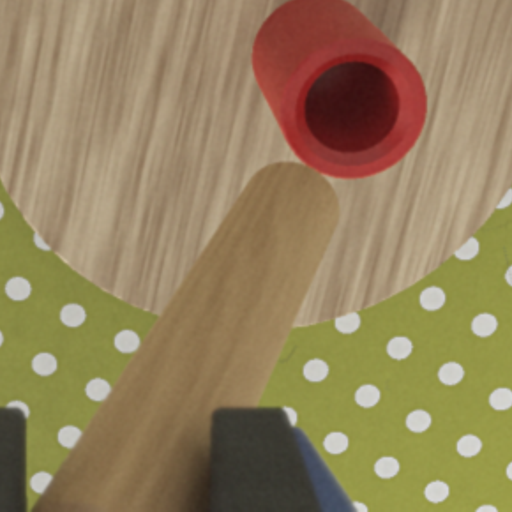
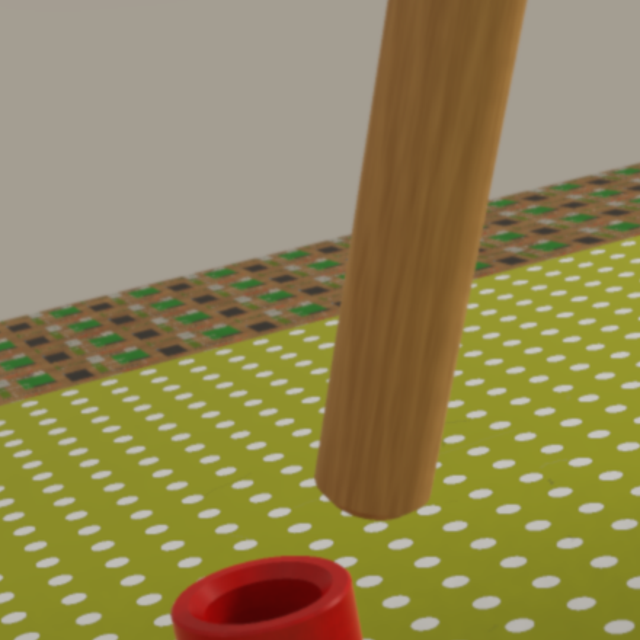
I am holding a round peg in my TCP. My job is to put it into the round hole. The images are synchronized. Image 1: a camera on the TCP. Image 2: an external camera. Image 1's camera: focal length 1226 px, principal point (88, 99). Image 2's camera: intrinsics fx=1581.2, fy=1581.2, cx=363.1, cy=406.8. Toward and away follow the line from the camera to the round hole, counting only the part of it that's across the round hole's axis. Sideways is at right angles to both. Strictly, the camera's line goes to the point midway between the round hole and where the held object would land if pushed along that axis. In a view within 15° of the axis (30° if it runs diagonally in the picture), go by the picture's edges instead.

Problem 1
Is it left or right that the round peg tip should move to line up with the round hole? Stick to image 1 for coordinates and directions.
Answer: Right

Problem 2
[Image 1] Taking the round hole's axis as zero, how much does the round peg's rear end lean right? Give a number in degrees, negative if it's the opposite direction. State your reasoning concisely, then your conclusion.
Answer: Tip at (293, 202)
50 mm back along its center line: (207, 359)
If it were straight, that would be at (362, 356)
The difference has a component of 137.3 px left
At about 8.42 px/mm, that's 137.3 / 8.42 = 16.3 mm
Its rear end leans asin(16.3 / 50) = 19° that way, so its tip points right
Answer: -19

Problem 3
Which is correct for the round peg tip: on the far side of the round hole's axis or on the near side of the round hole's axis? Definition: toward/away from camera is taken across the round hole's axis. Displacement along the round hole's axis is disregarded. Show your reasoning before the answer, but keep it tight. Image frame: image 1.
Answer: Image 1: tip at (293, 202), round hole at (354, 110)
Image 2: tip at (370, 497), round hole at (260, 591)
Let g be the gap along the axis, d the offset away from image 1's camera, and s the offset to the right in image 1
s ≈ -15.4 mm
In image 1 it looks 6.3 mm out along the axis: 0.35 g + 0.93 d + 0.1 s = 6.3
In image 2 it looks 8.9 mm out along the axis: 0.92 g + 0.37 d + 0.1 s = 8.9
Solving: g = 9.4 mm, d = 4.9 mm
Answer: Far side

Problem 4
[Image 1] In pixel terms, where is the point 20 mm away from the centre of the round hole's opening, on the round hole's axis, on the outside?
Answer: (382, 150)

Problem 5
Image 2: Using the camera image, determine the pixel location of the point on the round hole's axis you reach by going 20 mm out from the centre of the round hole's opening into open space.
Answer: (231, 446)

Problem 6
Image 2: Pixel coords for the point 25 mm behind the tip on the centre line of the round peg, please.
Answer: (400, 321)

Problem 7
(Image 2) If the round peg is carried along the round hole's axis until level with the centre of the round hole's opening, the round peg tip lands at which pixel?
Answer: (382, 564)

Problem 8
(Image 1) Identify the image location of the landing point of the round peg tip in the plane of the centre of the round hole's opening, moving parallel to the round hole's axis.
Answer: (283, 181)

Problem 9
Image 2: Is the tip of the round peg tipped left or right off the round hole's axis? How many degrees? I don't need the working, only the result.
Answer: 17 deg left

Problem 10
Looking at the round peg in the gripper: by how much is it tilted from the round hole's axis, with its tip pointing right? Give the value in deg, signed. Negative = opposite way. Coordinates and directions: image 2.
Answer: -17

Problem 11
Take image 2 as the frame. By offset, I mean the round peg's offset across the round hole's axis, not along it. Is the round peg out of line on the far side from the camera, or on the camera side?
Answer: On the far side from the camera, 1.2 mm.
